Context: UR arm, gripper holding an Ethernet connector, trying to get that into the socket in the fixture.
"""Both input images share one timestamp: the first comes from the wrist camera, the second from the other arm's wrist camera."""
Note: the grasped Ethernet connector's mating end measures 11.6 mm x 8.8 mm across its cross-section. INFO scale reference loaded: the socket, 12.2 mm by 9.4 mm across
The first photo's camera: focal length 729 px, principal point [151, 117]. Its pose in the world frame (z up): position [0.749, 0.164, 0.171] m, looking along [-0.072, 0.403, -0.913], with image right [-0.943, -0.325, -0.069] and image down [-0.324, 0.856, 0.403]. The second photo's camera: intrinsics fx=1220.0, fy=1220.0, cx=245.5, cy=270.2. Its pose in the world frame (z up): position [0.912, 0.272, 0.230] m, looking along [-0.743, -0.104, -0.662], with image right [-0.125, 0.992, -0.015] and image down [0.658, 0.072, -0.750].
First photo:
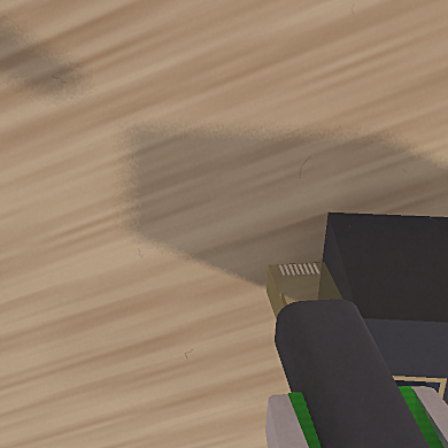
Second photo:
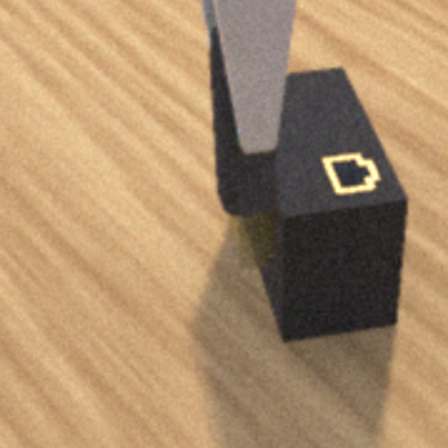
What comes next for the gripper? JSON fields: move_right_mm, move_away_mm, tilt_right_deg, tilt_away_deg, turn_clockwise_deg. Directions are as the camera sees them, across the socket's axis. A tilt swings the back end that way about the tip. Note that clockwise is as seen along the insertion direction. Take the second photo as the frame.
{"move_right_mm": 23.6, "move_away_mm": 35.0, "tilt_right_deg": 2, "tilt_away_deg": -8, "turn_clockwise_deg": 0}
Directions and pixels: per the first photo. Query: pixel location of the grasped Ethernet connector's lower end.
[294, 276]
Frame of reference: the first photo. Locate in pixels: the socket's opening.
[409, 393]
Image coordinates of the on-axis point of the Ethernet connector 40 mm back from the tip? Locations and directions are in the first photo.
[360, 432]
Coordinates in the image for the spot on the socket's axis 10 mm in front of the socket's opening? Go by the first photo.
[421, 428]
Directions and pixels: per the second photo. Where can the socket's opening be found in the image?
[348, 173]
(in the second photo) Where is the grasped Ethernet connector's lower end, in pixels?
[249, 255]
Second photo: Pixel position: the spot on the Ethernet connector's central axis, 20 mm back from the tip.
[246, 180]
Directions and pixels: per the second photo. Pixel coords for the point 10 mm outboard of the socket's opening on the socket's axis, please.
[350, 141]
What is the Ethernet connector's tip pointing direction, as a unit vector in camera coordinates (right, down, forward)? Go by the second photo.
[0.04, 0.84, 0.55]
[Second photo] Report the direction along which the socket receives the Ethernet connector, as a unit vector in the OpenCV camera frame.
[0.01, 0.75, 0.66]
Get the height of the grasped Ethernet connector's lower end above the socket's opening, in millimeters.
2.0 mm
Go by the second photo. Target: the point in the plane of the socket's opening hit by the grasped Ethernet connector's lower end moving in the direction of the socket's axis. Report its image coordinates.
[249, 262]
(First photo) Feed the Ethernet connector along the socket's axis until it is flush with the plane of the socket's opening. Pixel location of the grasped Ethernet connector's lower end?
[293, 270]
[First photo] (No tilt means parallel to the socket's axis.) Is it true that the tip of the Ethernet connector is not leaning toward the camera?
No
